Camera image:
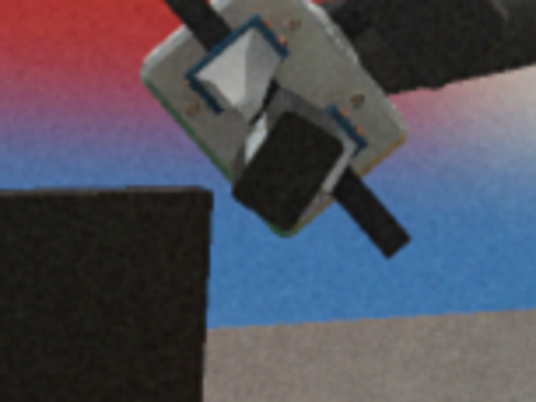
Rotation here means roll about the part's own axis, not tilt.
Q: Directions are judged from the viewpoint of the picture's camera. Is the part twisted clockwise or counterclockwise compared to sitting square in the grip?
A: counterclockwise
